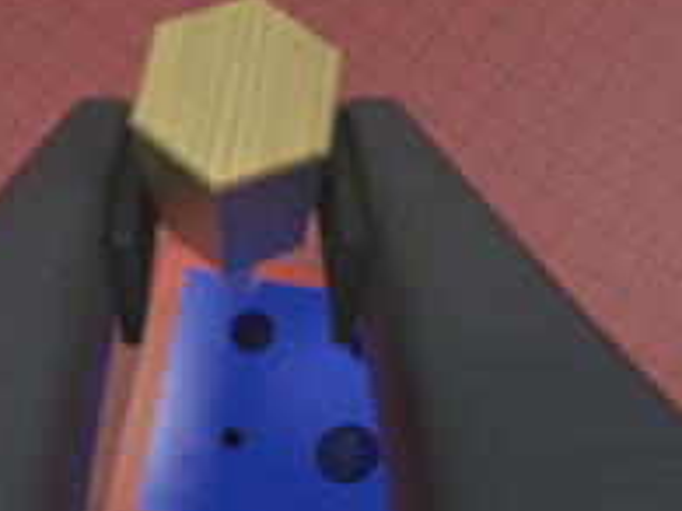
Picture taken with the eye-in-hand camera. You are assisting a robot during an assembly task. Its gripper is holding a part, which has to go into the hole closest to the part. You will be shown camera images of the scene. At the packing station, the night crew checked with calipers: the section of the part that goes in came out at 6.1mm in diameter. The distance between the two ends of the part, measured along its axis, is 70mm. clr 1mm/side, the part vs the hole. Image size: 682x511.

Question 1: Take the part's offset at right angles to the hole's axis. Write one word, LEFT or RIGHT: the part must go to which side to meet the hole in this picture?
RIGHT
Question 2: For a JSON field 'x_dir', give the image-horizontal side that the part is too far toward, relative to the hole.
left
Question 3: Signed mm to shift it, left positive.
-2.4 mm
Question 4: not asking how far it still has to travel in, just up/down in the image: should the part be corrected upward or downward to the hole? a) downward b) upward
a
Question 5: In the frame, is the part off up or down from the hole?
up
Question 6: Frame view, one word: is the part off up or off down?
up
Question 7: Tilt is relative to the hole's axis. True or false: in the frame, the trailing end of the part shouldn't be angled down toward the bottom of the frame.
False
